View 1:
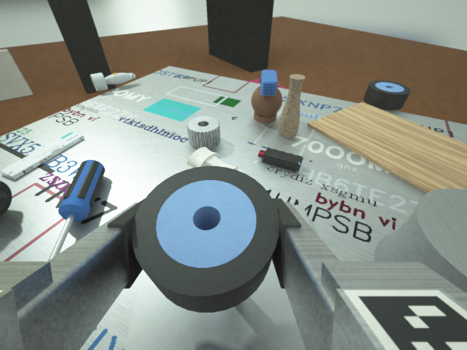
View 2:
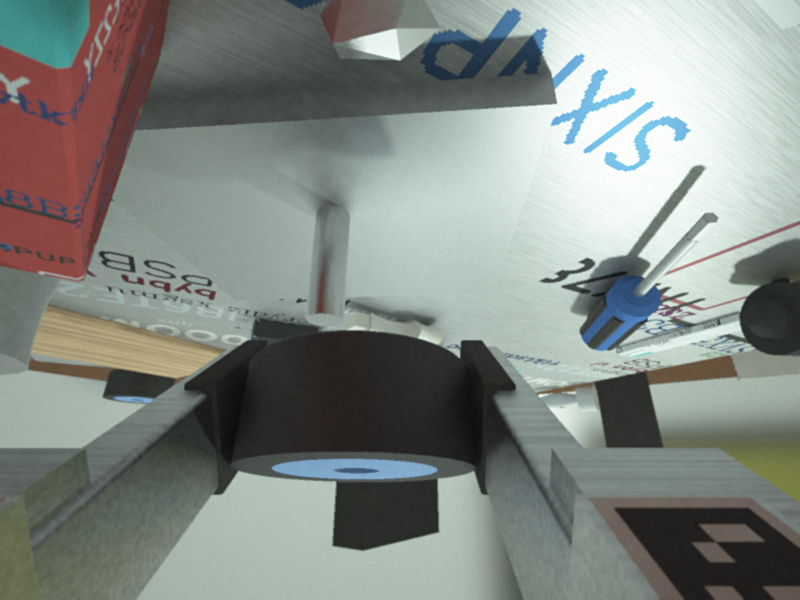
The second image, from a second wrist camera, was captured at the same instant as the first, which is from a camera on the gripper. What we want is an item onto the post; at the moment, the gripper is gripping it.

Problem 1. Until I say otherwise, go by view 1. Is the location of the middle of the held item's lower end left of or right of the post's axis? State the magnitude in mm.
9.6 mm left
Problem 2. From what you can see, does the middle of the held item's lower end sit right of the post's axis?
No
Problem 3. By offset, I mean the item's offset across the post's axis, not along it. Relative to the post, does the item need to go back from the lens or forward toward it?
Forward toward the lens, 1.8 mm.
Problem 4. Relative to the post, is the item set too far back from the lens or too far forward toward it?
Too far back from the lens, 1.8 mm.
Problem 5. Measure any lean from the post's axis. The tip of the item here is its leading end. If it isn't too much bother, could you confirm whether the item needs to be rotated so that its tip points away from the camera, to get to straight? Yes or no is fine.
No
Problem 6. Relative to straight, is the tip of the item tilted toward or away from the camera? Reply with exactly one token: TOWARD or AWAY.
AWAY
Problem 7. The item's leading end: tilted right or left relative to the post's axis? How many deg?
1° right
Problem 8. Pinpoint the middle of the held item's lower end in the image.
[211, 244]
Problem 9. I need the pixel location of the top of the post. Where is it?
[233, 262]
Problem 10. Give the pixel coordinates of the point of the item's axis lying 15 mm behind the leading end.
[208, 227]
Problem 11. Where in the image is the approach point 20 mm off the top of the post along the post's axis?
[234, 238]
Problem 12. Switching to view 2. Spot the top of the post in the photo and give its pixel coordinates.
[324, 320]
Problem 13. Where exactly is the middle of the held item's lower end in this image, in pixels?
[360, 373]
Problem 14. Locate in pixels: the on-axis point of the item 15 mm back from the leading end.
[357, 437]
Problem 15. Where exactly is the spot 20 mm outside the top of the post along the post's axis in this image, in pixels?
[318, 400]
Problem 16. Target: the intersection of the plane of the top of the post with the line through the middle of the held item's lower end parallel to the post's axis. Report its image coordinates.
[363, 321]
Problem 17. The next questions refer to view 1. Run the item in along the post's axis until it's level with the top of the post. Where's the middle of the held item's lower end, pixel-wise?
[212, 260]
